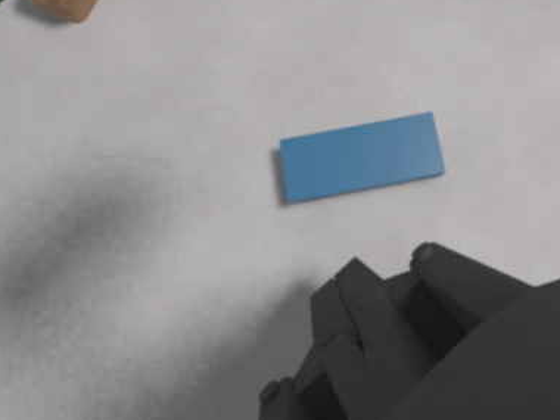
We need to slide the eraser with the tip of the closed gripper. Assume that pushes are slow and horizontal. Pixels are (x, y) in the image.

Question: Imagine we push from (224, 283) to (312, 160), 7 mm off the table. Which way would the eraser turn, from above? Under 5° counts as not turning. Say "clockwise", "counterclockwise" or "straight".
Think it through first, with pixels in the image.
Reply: In the image, it goes mostly up.
The center of mass is at (361, 158).
The push's line passes left of the center of mass.
Pushing up, left of the center of mass, turns it clockwise.
Answer: clockwise
